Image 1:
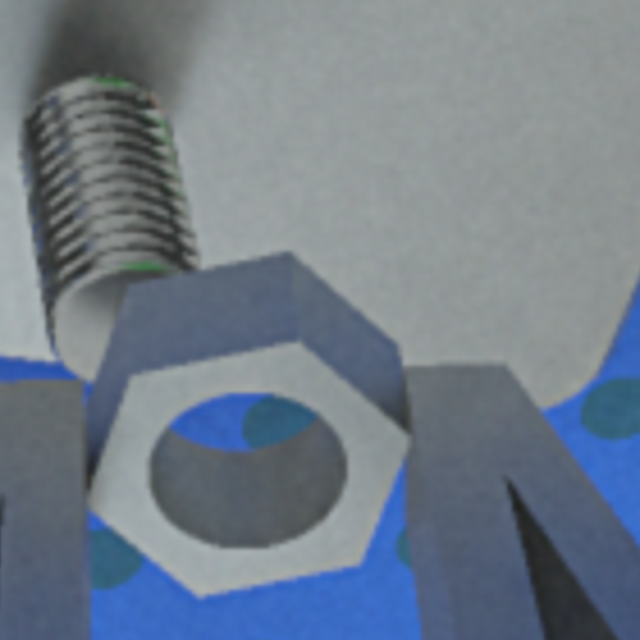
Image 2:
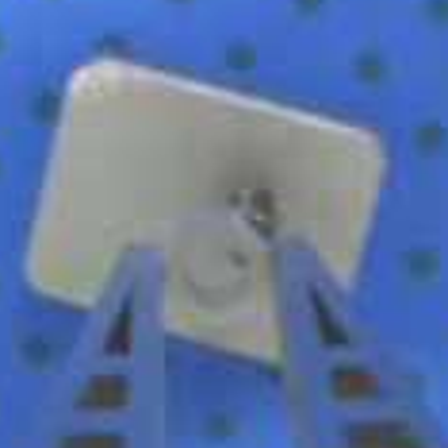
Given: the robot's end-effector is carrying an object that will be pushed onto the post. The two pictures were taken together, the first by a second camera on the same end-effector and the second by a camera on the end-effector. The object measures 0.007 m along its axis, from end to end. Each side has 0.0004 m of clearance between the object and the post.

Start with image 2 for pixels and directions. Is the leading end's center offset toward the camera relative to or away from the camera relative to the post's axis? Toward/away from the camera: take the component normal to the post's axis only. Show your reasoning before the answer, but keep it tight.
Image 2: leading end at (215, 256), post at (250, 242)
Image 1: leading end at (240, 374), post at (130, 328)
Let g be the gap along the axis, d the offset away from image 2's camera, and s the offset to the right in image 2
s ≈ -4.3 mm
In image 2 it looks 2.5 mm out along the axis: 0.32 g + 0.95 d + 0.04 s = 2.5
In image 1 it looks 3.0 mm out along the axis: 0.67 g - 0.71 d - 0.22 s = 3.0
Solving: g = 4.5 mm, d = 1.3 mm
So: away
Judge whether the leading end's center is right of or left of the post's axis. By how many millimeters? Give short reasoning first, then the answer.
Leading end at (215, 256), post at (250, 242)
Gap along the axis ≈ 4.4 mm
Pushed straight on, it lands at (217, 246)
Its miss has a component of 31.8 px left
Scale that way ≈ 7.32 px/mm
Offset = 31.8 / 7.32 = 4.3 mm
So: left, 4.3 mm
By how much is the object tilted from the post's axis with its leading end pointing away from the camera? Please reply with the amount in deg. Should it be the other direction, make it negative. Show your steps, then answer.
If it were straight, the object would be seen about 20° from end-on
It's seen about 23° from end-on
Its back end leans 23 - 20 = 3° away from the camera, so its leading end points toward the camera
So: -3
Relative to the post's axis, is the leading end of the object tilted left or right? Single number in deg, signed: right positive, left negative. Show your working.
Leading end at (215, 256)
10 mm back along its center line: (218, 289)
If it were straight, that would be at (209, 283)
The difference has a component of 9.5 px right
At about 7.98 px/mm, that's 9.5 / 7.98 = 1.2 mm
Its back end leans asin(1.2 / 10) = 7° that way, so its leading end points left
So: -7
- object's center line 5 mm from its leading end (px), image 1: (245, 445)
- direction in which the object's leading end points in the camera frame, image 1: [-0.02, -0.46, 0.89]
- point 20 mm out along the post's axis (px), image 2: (243, 296)
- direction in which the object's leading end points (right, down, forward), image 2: [-0.01, -0.20, 0.98]
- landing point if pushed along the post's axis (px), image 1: (226, 309)
